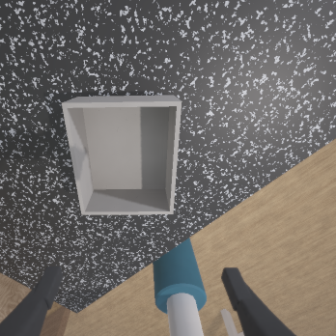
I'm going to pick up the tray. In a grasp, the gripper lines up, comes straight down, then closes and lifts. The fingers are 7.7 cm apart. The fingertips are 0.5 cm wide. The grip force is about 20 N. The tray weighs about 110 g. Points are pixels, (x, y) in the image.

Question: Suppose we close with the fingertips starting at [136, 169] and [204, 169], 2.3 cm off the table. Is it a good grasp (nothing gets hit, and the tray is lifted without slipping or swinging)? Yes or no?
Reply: Yes
